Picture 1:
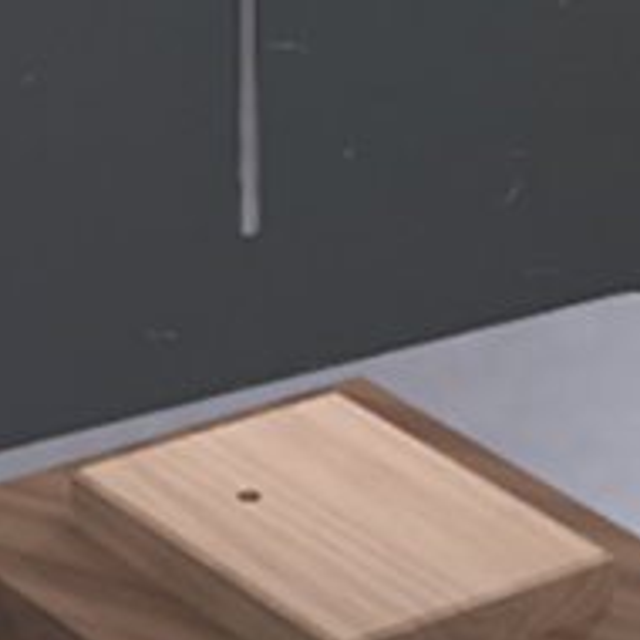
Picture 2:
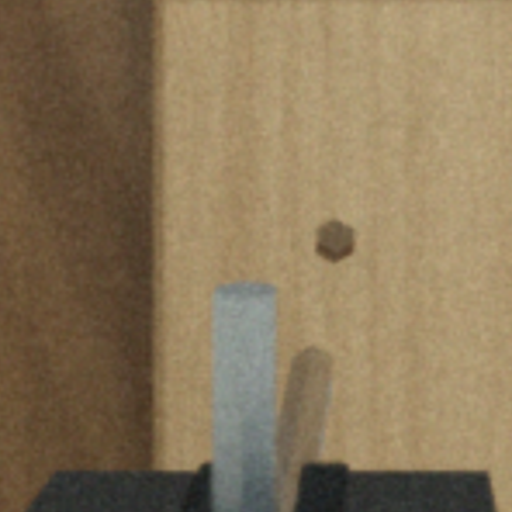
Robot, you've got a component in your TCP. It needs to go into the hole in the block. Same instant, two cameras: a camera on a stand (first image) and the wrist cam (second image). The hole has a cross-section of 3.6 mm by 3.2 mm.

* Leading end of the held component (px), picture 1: (247, 230)
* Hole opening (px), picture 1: (248, 496)
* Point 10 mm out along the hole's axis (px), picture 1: (248, 425)
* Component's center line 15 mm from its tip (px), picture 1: (246, 116)
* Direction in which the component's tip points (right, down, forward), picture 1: [-0.05, 0.86, 0.51]
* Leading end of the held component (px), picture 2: (313, 367)
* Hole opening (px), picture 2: (334, 241)
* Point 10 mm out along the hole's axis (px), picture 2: (328, 272)
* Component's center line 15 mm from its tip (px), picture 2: (299, 440)
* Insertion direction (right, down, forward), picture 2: [0.00, 0.00, 1.00]
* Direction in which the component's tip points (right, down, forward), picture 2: [0.00, 0.00, 1.00]
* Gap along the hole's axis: 36.4 mm
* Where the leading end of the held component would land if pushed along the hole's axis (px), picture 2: (338, 234)
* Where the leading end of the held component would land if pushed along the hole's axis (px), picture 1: (248, 494)
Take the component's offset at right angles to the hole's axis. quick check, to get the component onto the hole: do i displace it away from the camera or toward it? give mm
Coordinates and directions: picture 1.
toward the camera, 0.6 mm
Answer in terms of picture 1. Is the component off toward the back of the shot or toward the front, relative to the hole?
Toward the back
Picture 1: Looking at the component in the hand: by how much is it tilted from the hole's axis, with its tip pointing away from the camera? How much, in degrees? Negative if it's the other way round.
0
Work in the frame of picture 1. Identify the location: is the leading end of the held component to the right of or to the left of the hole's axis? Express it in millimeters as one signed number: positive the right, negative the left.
0.0
